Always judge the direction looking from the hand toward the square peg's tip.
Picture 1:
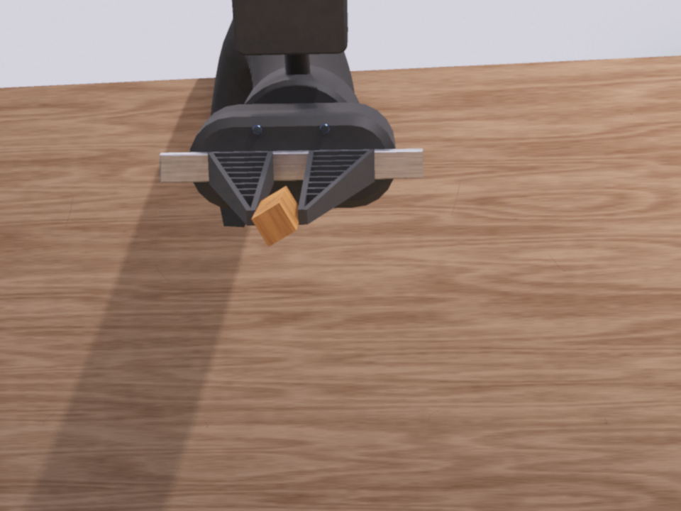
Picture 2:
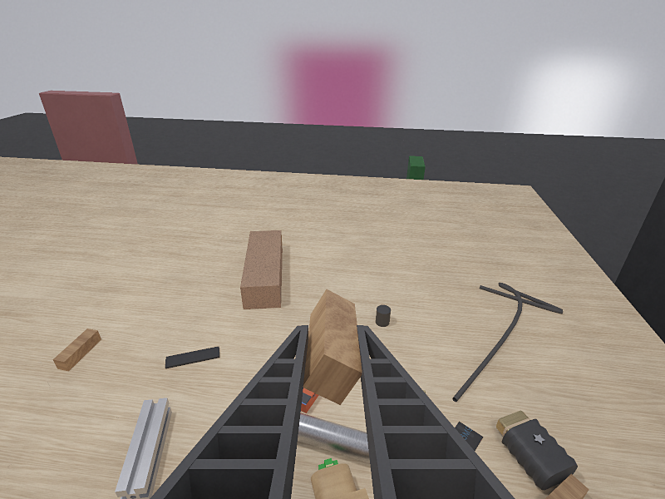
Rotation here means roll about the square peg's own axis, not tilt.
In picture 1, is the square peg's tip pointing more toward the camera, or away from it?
Toward
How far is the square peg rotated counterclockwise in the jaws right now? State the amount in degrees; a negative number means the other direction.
-30
